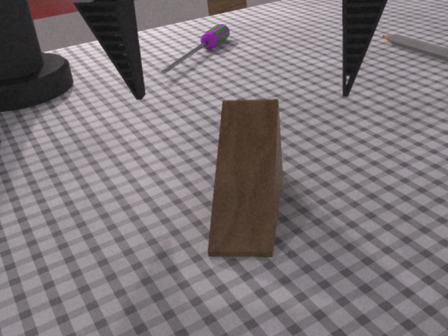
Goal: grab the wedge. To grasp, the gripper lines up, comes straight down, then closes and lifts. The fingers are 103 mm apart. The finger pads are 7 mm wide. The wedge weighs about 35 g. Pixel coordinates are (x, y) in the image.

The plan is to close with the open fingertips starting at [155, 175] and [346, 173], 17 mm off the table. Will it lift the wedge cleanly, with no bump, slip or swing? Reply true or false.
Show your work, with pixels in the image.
Way in: clear.
The fingers overlap it by 19 mm from their tips.
Width at the pads: 30 mm
Once gripped, the pads press on it head-on.
Weight: about 35 g
Center of mass: [249, 174], 1 mm horizontally from the middle of where it's gripped
The pads can hold that.
Answer: true
